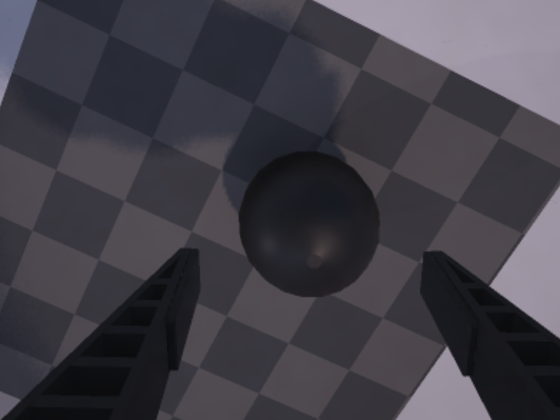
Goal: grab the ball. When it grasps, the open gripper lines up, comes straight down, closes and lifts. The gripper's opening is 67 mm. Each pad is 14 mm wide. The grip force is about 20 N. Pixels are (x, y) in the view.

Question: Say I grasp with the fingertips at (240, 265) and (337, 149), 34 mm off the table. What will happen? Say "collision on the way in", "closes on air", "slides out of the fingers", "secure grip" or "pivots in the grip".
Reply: secure grip
